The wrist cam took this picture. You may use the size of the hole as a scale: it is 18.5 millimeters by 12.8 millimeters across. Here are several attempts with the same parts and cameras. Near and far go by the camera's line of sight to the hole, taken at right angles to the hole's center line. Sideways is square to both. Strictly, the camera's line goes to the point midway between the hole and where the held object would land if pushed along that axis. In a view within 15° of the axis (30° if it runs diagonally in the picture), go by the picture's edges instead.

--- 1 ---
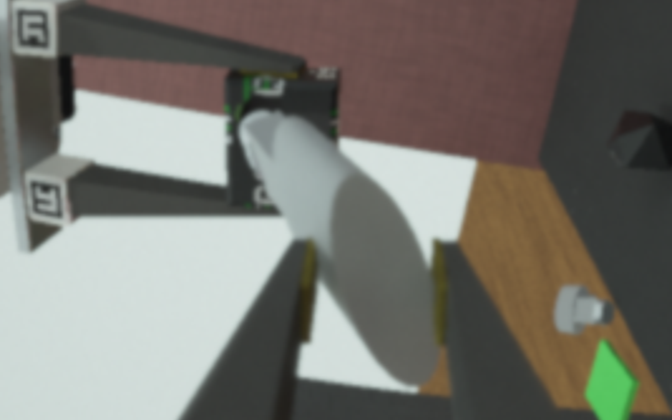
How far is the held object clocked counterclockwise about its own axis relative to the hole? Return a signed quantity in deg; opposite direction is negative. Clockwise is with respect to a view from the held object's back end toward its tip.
19
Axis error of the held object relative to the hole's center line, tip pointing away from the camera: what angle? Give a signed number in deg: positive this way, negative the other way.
12
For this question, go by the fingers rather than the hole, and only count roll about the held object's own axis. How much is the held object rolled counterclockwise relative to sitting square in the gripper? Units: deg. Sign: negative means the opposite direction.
18
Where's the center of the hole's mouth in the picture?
[264, 128]
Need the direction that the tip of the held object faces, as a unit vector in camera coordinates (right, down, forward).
[-0.31, -0.14, 0.94]

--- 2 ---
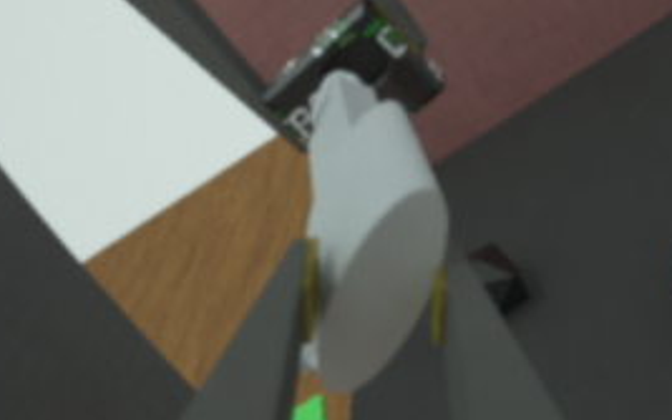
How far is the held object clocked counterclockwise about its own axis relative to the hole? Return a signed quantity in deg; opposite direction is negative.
23
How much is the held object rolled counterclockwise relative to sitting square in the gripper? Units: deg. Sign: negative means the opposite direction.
-23
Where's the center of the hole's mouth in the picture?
[355, 70]
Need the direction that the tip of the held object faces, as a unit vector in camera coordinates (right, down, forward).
[-0.11, -0.26, 0.96]

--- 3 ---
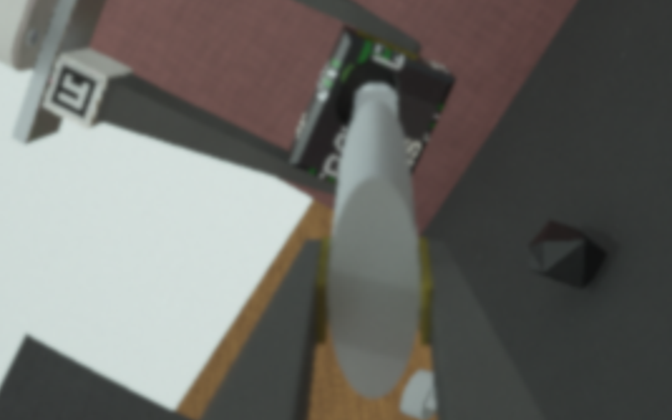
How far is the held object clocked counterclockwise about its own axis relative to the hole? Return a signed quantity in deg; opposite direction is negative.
23
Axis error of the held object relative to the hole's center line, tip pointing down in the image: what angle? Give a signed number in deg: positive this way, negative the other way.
-2
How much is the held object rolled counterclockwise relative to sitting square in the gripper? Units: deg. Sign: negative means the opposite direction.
0
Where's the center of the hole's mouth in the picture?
[366, 97]
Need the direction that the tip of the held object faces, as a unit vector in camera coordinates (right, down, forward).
[0.00, -0.22, 0.97]

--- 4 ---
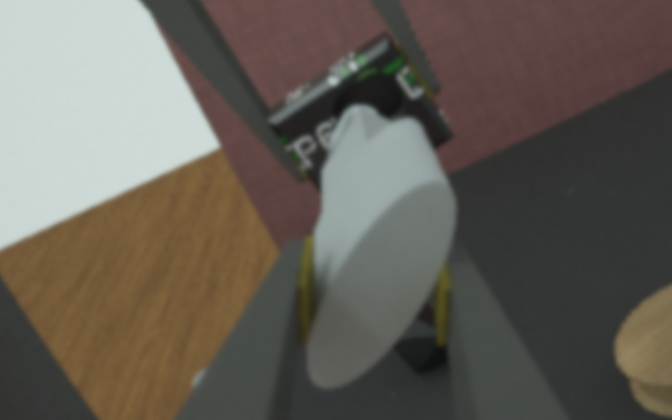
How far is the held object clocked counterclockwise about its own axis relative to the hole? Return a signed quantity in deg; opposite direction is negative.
26
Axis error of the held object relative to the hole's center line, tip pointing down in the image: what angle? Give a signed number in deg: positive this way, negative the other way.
2
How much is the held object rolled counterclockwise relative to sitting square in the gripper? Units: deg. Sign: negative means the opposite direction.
-29
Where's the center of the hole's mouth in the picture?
[369, 105]
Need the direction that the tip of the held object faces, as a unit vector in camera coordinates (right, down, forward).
[-0.06, -0.16, 0.99]

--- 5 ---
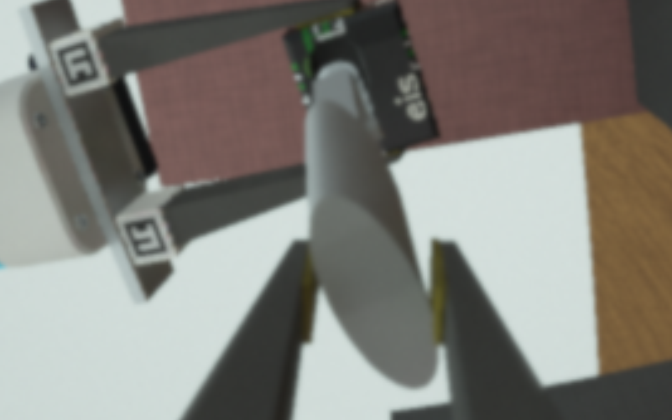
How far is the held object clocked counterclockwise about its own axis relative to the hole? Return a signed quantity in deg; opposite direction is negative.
5
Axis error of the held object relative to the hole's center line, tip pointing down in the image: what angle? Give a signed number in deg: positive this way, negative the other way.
-6
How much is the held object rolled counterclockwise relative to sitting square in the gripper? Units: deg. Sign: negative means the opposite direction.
23
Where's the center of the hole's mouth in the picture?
[339, 74]
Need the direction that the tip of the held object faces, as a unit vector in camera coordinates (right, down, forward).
[-0.09, -0.29, 0.95]

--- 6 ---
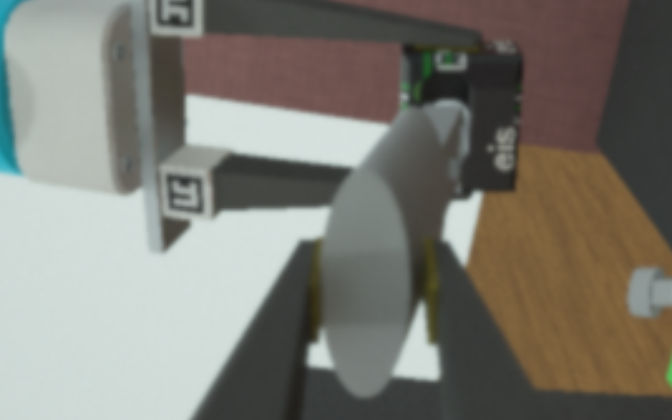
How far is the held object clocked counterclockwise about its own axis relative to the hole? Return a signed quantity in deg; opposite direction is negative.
0
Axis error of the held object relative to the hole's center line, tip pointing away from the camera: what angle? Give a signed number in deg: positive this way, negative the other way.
7
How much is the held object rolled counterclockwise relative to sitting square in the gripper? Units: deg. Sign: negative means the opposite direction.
0
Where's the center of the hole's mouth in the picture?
[445, 106]
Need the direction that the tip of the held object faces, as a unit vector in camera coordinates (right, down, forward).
[0.21, -0.17, 0.96]

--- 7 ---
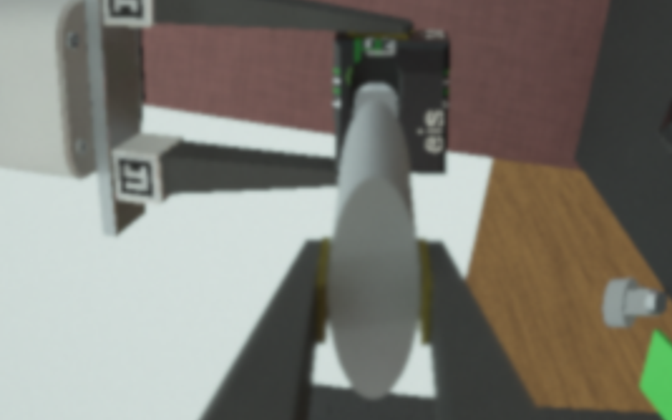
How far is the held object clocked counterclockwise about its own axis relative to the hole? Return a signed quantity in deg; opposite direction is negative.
0
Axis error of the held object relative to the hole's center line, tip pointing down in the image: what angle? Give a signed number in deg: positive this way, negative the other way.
0
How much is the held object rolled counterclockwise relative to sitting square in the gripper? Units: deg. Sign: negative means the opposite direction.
0
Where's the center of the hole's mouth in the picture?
[375, 90]
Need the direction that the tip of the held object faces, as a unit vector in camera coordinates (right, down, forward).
[0.00, -0.22, 0.97]

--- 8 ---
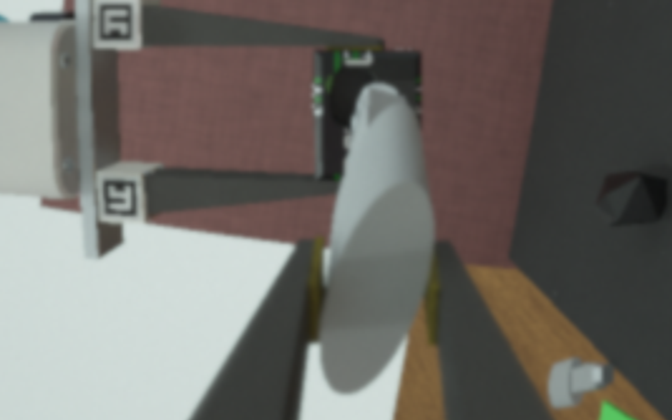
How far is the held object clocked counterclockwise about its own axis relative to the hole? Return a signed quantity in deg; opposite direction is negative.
-16
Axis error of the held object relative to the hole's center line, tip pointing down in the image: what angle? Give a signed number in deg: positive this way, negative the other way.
-10
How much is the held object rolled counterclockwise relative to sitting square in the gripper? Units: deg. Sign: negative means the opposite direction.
-16
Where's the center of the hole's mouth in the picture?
[354, 97]
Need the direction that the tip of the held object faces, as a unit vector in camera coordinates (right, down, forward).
[0.00, -0.22, 0.97]
